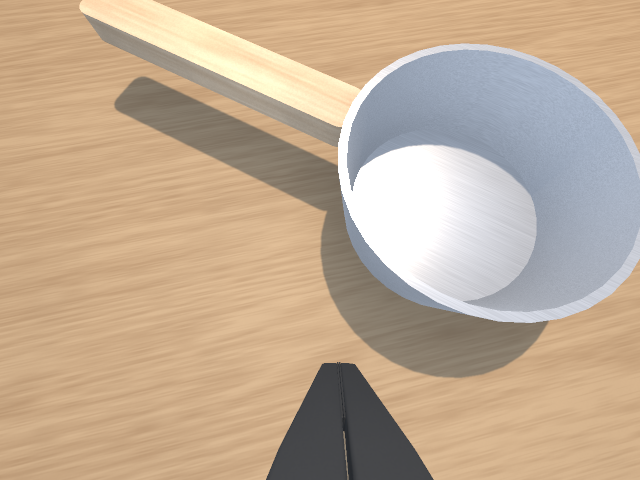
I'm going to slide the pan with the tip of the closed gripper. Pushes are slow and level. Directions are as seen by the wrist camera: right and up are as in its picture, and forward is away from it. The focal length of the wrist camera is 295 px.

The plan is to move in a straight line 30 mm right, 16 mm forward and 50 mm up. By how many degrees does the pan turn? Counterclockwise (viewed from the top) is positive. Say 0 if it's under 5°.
0
